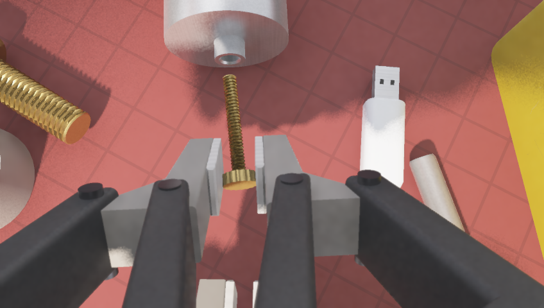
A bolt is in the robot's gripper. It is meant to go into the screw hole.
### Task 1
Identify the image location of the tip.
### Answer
(229, 77)

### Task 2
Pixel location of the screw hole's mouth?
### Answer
(229, 59)

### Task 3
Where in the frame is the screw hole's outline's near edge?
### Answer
(229, 56)

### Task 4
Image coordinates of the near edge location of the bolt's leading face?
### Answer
(229, 74)

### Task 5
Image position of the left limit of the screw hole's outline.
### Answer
(220, 60)

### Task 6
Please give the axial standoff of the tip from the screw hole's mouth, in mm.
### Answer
7.1 mm

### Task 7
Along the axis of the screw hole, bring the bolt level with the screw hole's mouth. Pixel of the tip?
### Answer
(228, 54)

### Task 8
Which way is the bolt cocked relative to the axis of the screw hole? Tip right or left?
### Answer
Left

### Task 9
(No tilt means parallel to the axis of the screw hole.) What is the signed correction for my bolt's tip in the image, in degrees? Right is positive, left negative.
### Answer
3°

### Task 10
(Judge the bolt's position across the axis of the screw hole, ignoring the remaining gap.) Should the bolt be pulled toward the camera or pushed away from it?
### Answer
pushed

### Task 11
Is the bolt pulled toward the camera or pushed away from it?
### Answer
pulled

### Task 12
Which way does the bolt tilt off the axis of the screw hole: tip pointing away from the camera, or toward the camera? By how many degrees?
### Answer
Away, 6°
